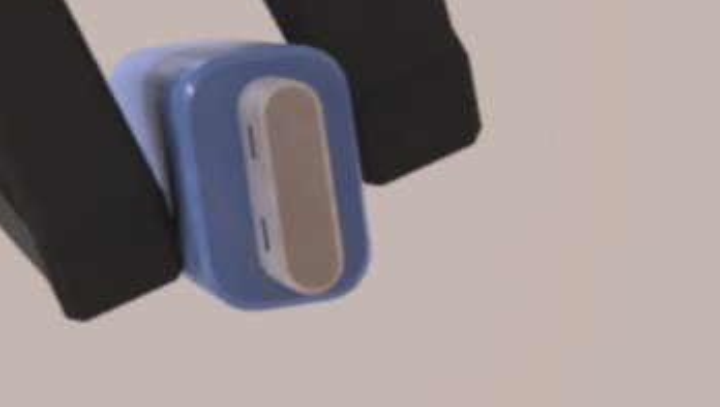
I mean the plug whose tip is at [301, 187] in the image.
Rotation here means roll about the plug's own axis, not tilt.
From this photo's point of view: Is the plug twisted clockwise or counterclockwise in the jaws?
clockwise
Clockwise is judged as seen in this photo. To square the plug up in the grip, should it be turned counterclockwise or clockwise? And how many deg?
counterclockwise, 16°
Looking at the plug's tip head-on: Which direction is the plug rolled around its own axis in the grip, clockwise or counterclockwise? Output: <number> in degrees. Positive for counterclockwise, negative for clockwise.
-16
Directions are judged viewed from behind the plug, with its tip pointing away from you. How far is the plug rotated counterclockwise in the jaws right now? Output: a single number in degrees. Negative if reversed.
+16
